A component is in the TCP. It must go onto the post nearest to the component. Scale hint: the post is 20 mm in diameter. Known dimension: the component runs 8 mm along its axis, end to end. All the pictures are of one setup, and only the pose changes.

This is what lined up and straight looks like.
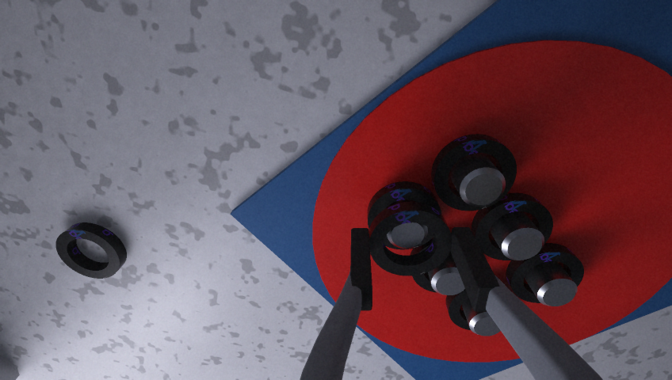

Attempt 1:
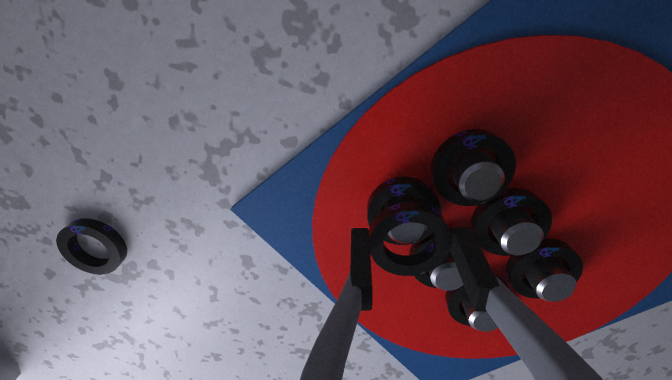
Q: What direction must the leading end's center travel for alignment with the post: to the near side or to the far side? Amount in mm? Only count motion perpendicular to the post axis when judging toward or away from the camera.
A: 2 mm to the near side
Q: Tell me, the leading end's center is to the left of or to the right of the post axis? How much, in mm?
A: 0 mm
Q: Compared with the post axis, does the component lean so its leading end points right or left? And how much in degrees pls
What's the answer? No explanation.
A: 0 deg
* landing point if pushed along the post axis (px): (407, 232)

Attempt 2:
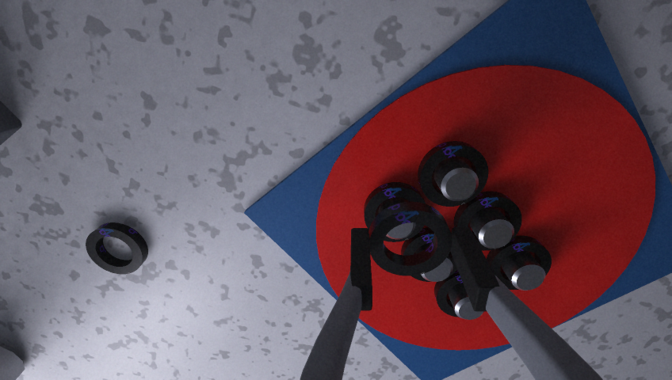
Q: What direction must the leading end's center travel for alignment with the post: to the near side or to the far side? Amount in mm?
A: 11 mm to the far side
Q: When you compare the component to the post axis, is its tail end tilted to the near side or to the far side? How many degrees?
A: 3 deg to the far side
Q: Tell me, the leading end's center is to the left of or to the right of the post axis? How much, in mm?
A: 3 mm right
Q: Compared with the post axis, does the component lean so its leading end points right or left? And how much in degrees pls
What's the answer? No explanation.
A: 2 deg right
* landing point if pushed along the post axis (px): (400, 209)
